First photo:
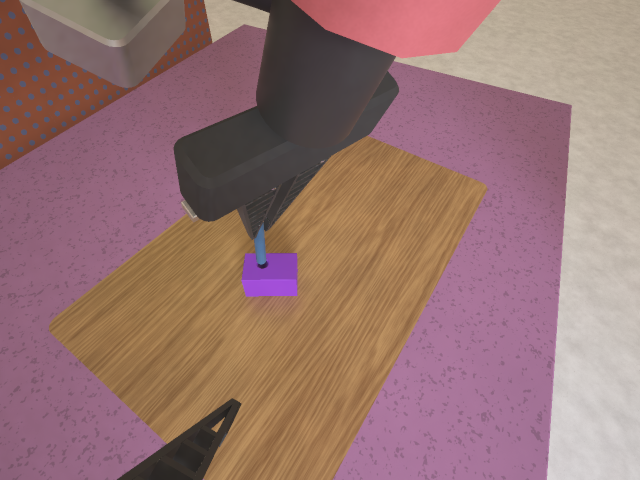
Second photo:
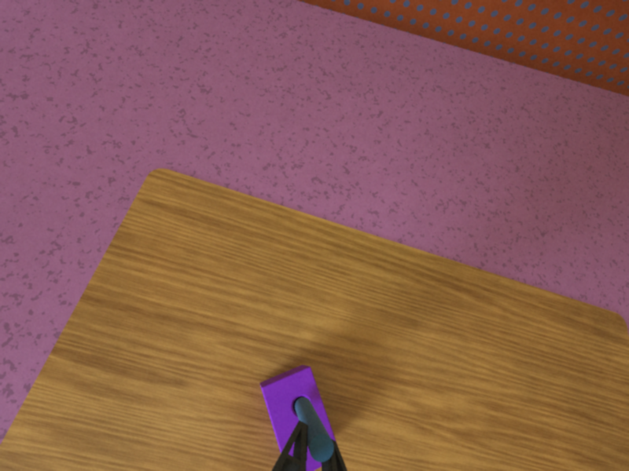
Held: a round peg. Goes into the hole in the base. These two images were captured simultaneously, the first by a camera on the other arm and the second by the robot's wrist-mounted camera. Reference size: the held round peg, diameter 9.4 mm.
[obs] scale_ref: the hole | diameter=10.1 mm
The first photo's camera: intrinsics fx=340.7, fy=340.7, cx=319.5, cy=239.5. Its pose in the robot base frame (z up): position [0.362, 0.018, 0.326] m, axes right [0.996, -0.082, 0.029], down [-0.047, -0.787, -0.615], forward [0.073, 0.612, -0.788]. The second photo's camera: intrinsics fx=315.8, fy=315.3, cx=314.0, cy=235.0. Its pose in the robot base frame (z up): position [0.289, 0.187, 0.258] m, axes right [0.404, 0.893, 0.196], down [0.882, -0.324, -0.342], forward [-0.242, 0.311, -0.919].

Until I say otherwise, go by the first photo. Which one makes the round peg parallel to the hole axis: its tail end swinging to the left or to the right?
Left

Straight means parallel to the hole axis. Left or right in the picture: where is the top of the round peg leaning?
Right

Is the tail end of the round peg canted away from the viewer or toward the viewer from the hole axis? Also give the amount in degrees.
5 degrees toward

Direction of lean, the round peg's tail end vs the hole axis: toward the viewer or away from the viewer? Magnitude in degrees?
5 degrees toward
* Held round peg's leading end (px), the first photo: [261, 260]
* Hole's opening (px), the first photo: [262, 263]
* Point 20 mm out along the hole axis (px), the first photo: [260, 251]
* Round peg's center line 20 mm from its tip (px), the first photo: [260, 248]
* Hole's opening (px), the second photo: [301, 405]
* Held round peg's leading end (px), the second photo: [303, 406]
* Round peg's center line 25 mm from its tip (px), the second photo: [308, 418]
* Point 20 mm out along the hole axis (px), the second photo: [307, 411]
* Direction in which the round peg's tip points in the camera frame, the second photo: [-0.15, 0.26, 0.95]
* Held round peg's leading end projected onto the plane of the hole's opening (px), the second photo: [301, 404]
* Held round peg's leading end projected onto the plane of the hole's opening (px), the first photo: [262, 263]

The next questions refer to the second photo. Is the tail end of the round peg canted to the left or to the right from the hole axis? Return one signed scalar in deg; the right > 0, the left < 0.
-3

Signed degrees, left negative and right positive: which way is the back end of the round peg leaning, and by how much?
-3°
